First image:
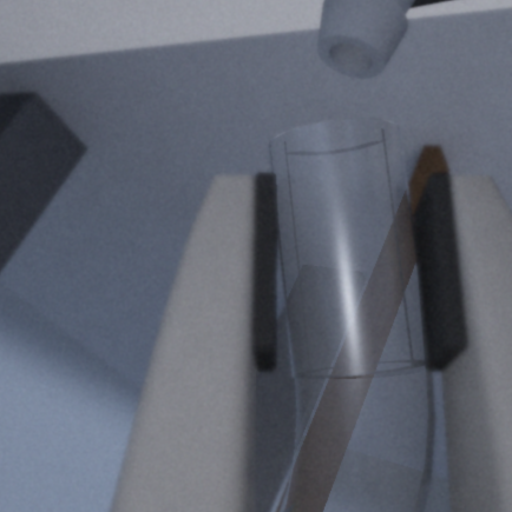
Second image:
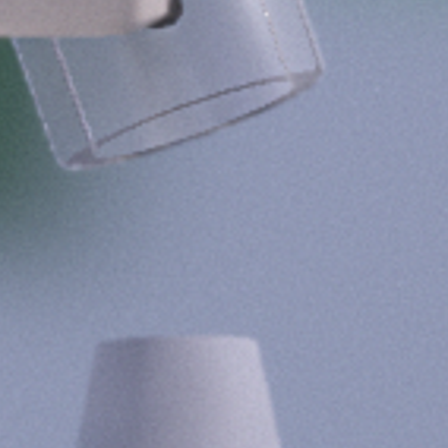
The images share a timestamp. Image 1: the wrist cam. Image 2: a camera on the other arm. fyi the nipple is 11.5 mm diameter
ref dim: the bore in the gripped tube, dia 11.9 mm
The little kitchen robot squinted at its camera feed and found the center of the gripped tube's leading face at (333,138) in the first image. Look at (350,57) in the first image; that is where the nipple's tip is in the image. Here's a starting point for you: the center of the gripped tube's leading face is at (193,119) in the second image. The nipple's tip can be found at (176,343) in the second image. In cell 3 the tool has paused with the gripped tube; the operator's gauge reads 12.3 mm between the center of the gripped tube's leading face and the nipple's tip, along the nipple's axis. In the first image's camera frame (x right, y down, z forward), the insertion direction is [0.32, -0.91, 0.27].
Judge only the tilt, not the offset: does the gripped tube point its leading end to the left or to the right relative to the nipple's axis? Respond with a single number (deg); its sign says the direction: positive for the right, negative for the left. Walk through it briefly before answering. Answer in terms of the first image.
Leading end at (333,138)
20 mm back along its center line: (353,305)
If it were straight, that would be at (279,294)
The difference has a component of 75.5 px to the right
At about 8.86 px/mm, that's 75.5 / 8.86 = 8.5 mm
Its rear end leans asin(8.5 / 20) = 25° that way, so its leading end points to the left
Answer: -25

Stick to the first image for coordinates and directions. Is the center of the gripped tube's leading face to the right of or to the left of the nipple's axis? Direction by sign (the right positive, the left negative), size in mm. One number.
1.3

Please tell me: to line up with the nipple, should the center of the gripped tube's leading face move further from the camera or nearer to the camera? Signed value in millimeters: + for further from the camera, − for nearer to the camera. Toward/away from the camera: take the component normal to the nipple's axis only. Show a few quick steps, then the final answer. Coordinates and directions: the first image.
The first image: leading end at (333,138), nipple at (350,57)
The second image: leading end at (193,119), nipple at (176,343)
Let g be the gap along the axis, d the offset away from the first image's camera, and s the offset to the right in the first image
s ≈ 1.3 mm
In the first image it looks 9.3 mm out along the axis: 0.85 g + 0.53 d = 9.3
In the second image it looks 1.2 mm across the axis (right is positive): -0.88 d - 0.47 s = 1.2
Solving: g = 12.2 mm, d = -2.1 mm
Answer: 2.1

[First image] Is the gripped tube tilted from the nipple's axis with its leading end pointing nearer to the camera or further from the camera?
nearer
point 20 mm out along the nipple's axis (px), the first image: (301,197)
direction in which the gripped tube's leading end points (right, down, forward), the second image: [0.33, 0.94, 0.12]
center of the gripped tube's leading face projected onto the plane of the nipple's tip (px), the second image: (197,339)
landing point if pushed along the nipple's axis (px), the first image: (363,52)

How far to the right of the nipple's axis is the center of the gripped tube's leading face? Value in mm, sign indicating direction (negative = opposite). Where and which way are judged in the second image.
1.2

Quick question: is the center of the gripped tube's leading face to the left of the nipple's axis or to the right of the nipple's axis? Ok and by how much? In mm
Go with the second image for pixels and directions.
right, 1.2 mm
